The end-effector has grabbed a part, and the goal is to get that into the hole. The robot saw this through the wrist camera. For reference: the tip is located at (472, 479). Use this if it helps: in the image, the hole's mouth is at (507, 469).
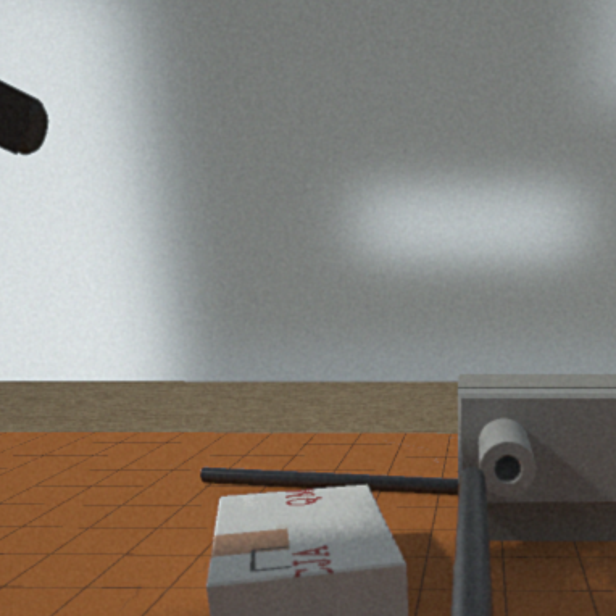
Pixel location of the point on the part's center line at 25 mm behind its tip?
(472, 516)
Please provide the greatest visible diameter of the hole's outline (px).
27
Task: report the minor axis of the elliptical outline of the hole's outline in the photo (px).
26
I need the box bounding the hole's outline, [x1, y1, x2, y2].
[494, 456, 521, 482]
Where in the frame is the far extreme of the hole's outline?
(508, 482)
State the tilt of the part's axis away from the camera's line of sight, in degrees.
17
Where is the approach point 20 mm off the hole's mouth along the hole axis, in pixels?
(512, 495)
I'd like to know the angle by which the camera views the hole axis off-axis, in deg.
16
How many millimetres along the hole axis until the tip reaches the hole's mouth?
8.4 mm
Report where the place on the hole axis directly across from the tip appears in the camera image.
(509, 479)
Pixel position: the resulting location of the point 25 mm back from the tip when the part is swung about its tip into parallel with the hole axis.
(472, 516)
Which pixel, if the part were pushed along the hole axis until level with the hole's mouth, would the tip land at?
(472, 469)
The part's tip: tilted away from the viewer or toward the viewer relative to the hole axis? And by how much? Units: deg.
0°
